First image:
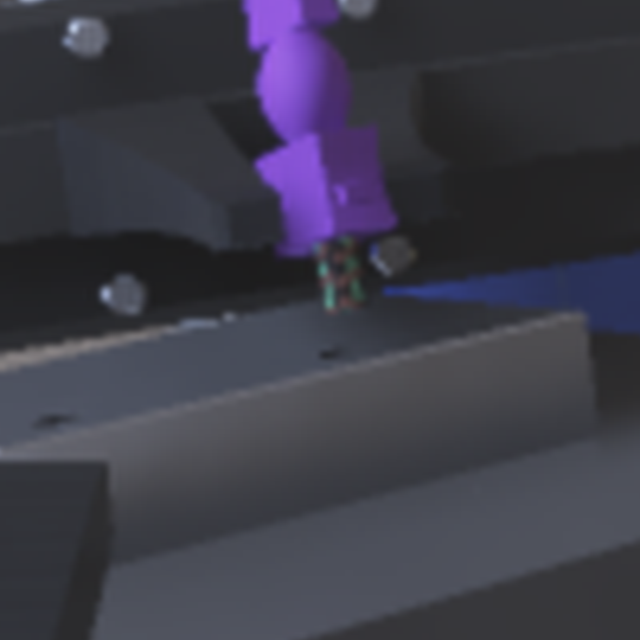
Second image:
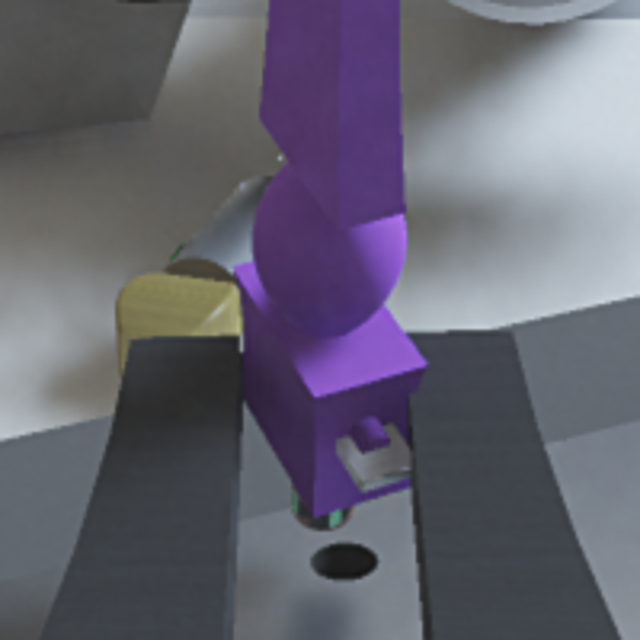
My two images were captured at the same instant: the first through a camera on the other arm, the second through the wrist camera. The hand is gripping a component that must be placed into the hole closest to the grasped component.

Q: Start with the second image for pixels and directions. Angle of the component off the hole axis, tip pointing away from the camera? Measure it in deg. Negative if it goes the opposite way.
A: 14

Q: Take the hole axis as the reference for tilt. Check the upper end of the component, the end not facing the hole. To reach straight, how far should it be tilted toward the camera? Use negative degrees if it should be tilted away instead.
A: -14°

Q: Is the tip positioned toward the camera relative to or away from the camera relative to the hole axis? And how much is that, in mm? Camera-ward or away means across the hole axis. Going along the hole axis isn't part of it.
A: 0 mm

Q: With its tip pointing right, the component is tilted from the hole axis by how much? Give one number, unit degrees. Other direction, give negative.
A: -2

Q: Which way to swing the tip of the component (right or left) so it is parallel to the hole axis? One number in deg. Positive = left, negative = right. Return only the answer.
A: -2
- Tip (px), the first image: [349, 309]
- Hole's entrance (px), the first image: [341, 352]
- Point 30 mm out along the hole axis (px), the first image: [298, 37]
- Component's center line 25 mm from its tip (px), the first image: [298, 53]
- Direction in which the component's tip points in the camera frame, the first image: [0.20, 0.98, -0.02]
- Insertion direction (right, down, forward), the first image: [0.12, 0.97, 0.20]
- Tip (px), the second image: [323, 509]
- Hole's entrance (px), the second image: [344, 561]
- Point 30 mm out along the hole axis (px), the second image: [337, 121]
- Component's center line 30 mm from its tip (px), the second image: [331, 117]
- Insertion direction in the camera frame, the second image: [0.01, 0.88, 0.47]
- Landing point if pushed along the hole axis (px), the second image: [324, 561]
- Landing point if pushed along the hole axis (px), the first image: [354, 350]
